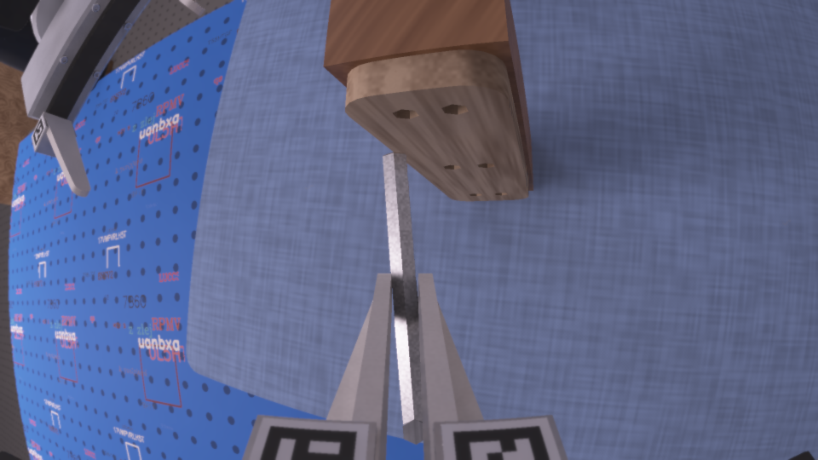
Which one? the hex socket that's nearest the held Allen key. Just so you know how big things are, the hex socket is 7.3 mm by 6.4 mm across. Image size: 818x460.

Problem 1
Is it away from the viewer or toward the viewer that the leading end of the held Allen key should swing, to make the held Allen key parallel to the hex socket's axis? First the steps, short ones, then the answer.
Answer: If it were straight, the held Allen key would be seen about 74° from end-on
It's seen about 71° from end-on
Its tail end leans 74 - 71 = 3° toward the viewer, so its leading end points away from the viewer
Answer: toward
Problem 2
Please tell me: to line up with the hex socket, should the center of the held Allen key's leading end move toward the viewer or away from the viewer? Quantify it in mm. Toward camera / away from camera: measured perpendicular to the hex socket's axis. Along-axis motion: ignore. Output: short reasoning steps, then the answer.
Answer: Leading end at x=394, y=155, hex socket at x=405, y=114
Gap along the axis ≈ 11.0 mm
Pushed straight in, it lands at x=395, y=117
Its miss has a component of 3.7 px away from the viewer
Scale that way ≈ 1.34 px/mm
Offset = 3.7 / 1.34 = 2.8 mm
Answer: 2.8 mm toward
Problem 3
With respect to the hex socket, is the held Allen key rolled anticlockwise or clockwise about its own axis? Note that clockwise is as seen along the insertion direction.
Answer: clockwise
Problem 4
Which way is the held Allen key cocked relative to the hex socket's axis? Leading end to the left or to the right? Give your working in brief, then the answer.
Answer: Leading end at x=394, y=155
50 mm back along its center line: x=409, y=345
If it were straight, that would be at x=390, y=344
The difference has a component of 18.9 px to the right
At about 3.89 px/mm, that's 18.9 / 3.89 = 4.9 mm
Its tail end leans asin(4.9 / 50) = 6° that way, so its leading end points to the left
Answer: left
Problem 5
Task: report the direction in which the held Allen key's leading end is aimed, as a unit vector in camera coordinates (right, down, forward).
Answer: [-0.08, -0.98, 0.15]
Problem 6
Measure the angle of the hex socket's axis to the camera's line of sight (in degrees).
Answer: 68
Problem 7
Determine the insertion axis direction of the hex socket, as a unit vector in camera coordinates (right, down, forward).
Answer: [0.02, -0.99, 0.11]
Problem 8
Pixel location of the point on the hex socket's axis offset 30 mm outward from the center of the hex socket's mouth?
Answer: x=403, y=224
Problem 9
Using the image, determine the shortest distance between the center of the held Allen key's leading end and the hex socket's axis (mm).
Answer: 3.9
